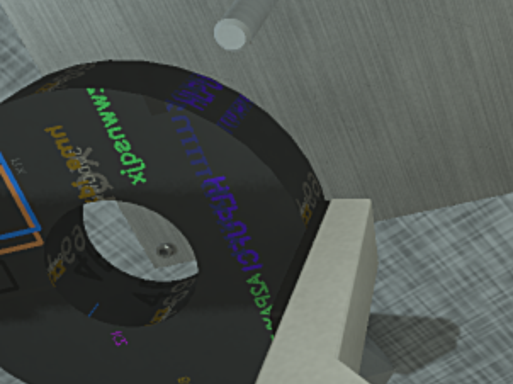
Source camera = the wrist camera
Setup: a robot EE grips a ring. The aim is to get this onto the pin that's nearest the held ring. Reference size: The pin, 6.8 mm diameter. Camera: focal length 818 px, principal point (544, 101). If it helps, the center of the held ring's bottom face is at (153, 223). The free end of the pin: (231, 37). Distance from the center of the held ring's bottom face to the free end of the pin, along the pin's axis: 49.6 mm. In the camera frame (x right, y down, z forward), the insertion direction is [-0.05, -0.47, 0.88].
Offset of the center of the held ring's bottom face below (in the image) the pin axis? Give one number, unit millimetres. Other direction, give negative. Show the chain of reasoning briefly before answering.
Leading end at (153, 223), pin at (231, 37)
Gap along the axis ≈ 49.6 mm
Pushed straight on, it lands at (251, 64)
Its miss has a component of 28.5 px down in the image
Scale that way ≈ 4.95 px/mm
Offset = 28.5 / 4.95 = 5.8 mm
=> 5.8

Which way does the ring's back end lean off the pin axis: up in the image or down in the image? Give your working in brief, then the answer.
Leading end at (153, 223)
10 mm back along its center line: (122, 265)
If it were straight, that would be at (124, 272)
The difference has a component of 7.2 px up in the image
At about 6.59 px/mm, that's 7.2 / 6.59 = 1.1 mm
Its back end leans asin(1.1 / 10) = 6° that way, so its leading end points down in the image
=> up

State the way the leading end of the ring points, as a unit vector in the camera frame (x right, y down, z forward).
[-0.05, -0.38, 0.93]
